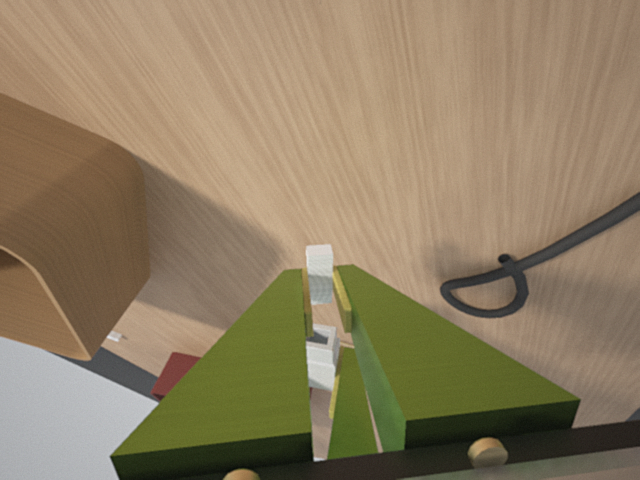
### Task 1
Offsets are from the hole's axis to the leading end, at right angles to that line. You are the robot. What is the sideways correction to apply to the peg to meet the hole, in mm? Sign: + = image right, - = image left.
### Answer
-1 mm

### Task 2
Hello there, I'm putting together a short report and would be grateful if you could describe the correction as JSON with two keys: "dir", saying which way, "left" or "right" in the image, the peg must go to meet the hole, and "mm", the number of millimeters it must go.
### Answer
{"dir": "left", "mm": 1}

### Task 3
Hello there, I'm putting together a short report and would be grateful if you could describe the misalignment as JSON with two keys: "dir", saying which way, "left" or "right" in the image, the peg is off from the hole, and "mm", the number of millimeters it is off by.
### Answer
{"dir": "right", "mm": 1}

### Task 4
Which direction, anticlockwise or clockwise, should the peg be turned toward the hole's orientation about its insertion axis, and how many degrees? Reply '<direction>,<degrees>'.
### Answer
clockwise,18

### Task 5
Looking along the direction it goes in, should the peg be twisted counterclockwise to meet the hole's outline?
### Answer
No.

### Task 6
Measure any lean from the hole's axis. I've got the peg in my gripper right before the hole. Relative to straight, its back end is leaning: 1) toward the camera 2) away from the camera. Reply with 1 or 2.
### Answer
2
